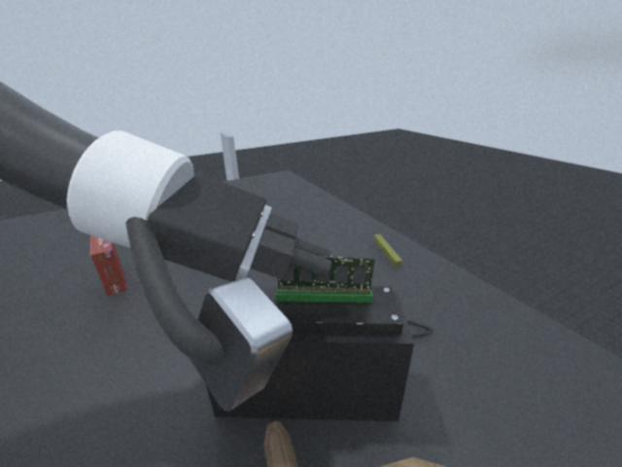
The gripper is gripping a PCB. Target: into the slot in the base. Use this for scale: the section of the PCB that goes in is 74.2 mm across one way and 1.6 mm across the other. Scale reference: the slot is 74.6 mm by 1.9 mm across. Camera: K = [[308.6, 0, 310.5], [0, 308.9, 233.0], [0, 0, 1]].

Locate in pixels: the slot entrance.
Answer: (323, 292)
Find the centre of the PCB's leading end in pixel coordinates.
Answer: (323, 290)
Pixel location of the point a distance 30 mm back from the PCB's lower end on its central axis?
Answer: (325, 259)
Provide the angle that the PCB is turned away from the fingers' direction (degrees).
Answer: 69°
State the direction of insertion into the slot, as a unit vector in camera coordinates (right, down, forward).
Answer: [0.02, 0.88, 0.47]
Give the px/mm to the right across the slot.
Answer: 1.2
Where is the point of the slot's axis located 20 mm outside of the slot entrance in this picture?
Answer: (323, 272)
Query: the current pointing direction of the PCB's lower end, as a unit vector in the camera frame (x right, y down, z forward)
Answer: [-0.03, 0.88, 0.48]
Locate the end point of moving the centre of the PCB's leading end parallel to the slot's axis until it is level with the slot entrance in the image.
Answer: (323, 292)
